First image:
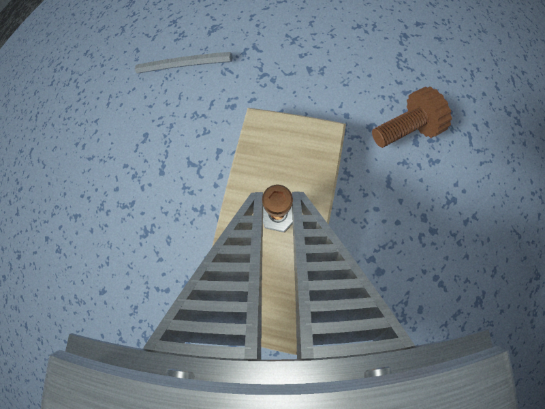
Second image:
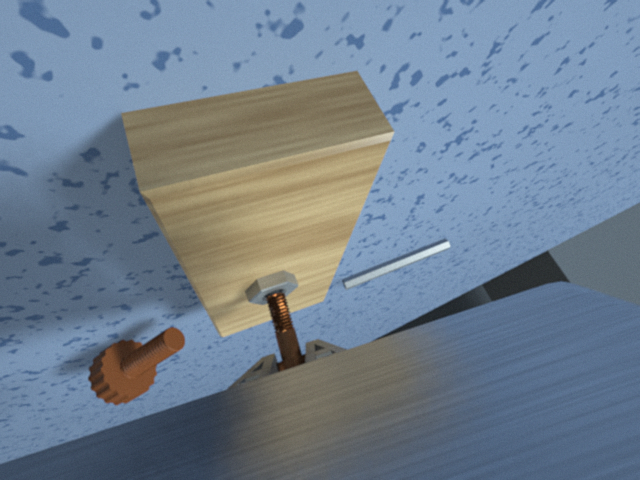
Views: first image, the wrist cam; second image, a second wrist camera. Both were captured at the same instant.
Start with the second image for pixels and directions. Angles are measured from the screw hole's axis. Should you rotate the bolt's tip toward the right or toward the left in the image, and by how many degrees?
Toward the left, 4.7°
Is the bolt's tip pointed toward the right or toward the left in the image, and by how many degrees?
Toward the right, 4.7°
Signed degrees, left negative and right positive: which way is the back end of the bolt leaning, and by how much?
-4.7°
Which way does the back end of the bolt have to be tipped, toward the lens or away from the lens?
Toward the lens
